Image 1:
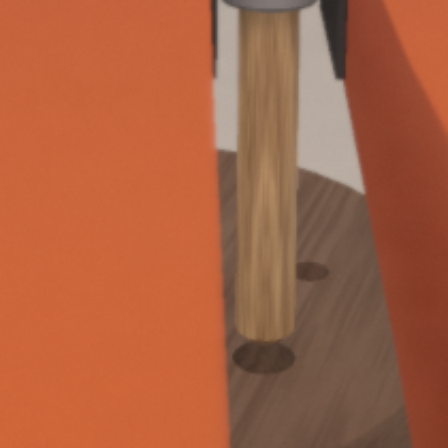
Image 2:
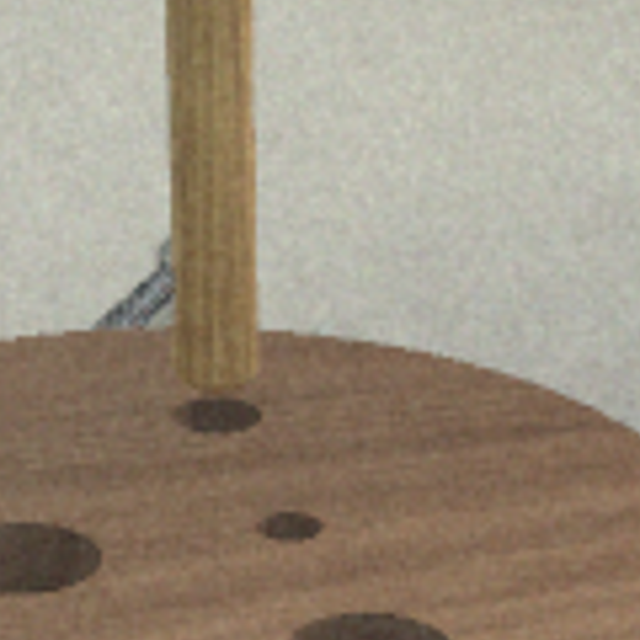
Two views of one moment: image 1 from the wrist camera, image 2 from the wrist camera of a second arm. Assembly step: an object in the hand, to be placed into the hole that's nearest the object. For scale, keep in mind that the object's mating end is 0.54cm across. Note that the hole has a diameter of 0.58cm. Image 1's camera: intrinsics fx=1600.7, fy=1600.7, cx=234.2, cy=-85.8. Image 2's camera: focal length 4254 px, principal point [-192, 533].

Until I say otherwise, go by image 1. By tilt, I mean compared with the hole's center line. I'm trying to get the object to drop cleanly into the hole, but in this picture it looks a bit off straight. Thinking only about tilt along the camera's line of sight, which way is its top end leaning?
Away from the camera
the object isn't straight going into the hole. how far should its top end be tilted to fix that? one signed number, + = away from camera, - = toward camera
-1.7°
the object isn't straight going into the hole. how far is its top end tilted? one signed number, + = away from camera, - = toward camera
+1.7°
